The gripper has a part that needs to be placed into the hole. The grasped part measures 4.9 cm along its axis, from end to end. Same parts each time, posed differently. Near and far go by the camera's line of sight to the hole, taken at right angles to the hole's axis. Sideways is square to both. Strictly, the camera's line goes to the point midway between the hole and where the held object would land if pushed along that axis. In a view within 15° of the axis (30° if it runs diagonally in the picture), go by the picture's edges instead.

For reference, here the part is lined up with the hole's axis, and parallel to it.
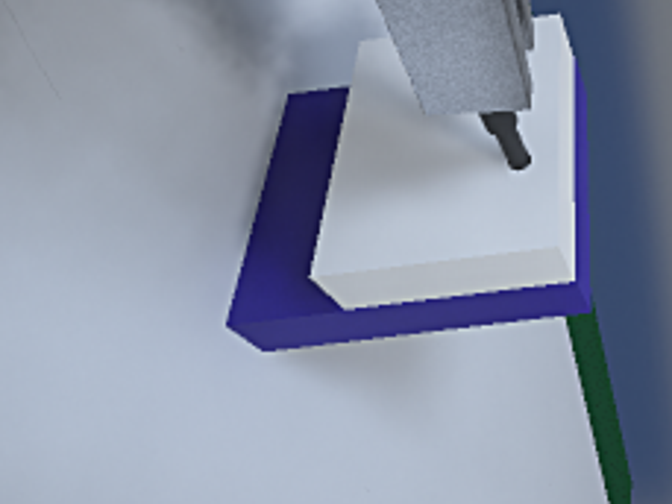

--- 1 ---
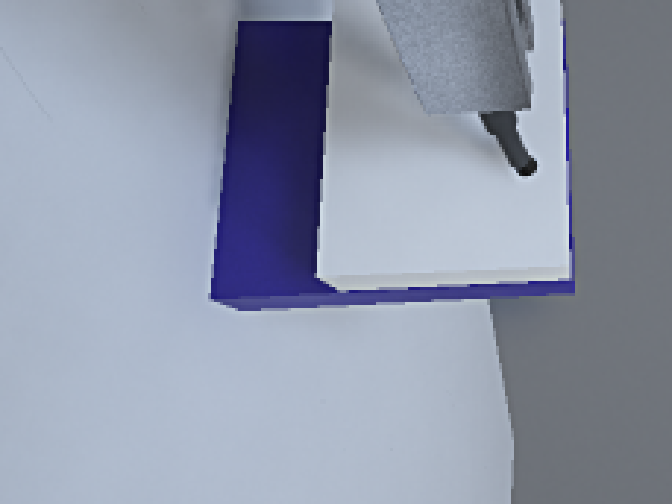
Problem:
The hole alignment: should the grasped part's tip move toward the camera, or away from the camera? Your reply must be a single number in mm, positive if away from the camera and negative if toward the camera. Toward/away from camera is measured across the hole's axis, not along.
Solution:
-0.6
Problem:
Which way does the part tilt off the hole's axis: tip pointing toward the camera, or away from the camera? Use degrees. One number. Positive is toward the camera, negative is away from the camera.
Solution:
19
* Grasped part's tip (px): (519, 160)

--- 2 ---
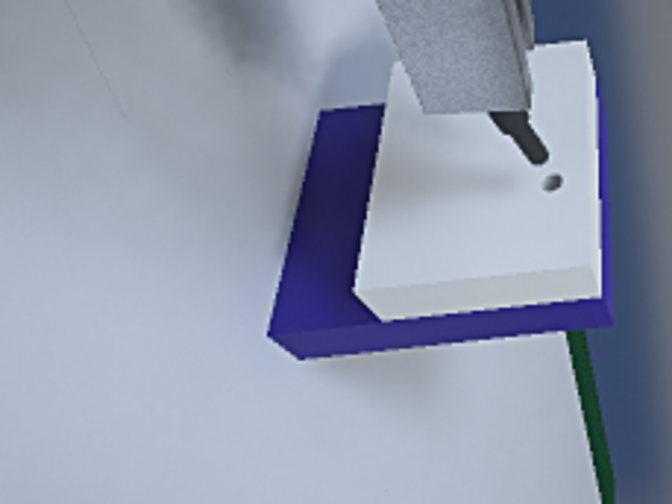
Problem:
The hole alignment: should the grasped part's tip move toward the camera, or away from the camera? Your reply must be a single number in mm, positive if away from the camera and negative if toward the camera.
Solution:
1.3
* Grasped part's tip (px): (539, 157)
